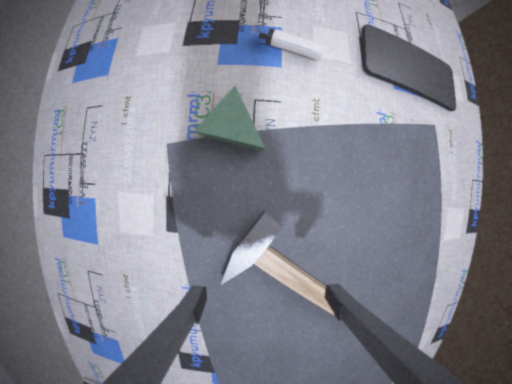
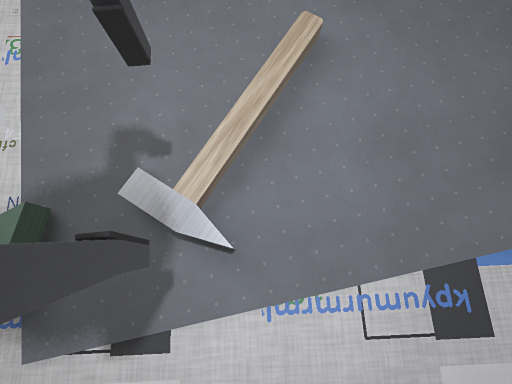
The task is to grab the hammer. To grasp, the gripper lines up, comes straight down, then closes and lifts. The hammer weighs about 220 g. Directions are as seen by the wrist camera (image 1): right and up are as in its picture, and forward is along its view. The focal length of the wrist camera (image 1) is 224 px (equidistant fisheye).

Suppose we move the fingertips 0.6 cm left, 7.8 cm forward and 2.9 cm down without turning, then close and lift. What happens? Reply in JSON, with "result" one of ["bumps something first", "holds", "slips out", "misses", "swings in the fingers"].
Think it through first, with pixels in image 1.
Open fingertips: (218, 284) and (293, 284)
Their height above the table: 1.0 cm
Way in: a finger hits the hammer at (295, 291).
Answer: {"result": "bumps something first"}

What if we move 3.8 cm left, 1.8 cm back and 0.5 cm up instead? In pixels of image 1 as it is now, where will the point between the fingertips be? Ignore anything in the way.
(197, 297)

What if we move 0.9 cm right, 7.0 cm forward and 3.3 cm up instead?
(273, 224)
